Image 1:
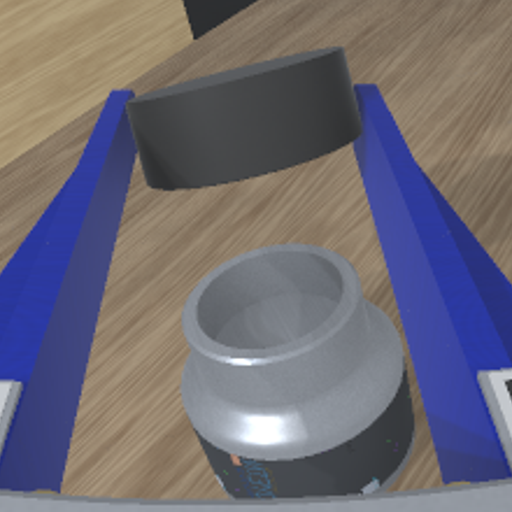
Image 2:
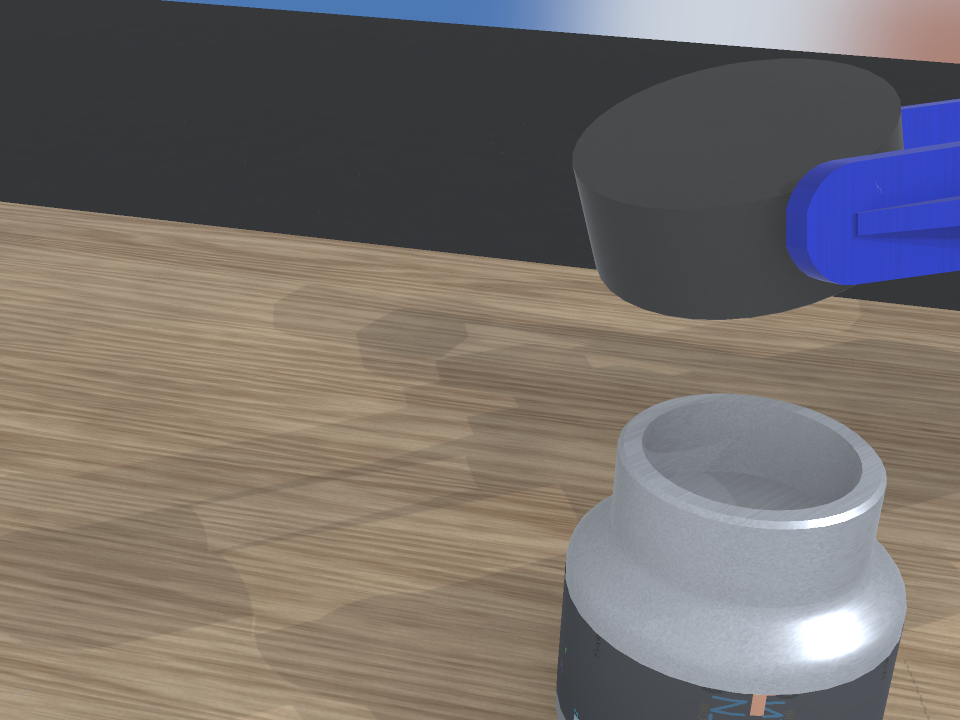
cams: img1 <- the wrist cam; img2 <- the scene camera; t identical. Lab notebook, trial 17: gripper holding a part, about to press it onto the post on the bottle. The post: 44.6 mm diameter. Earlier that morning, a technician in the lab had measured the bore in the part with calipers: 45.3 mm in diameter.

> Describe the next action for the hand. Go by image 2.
Swing the part's tail end 13.7° right and 11.8° away from the camera, pivoting on its bottom. Shift the part 5.4 mm right and 2.9 mm toward the camera. Then guide it straight on.
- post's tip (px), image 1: x=268, y=296
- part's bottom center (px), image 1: x=254, y=155
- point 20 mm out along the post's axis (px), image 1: x=248, y=230
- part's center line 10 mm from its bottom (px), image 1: x=243, y=111
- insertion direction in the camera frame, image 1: [0.25, 0.89, 0.38]
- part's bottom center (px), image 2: x=747, y=233
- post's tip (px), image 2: x=750, y=451
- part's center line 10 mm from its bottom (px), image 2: x=738, y=178
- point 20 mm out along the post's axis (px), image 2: x=766, y=344
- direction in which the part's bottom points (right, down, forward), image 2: [0.24, 0.81, 0.54]
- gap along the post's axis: 37.2 mm
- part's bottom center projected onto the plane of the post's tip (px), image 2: x=719, y=438
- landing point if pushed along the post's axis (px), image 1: x=291, y=285
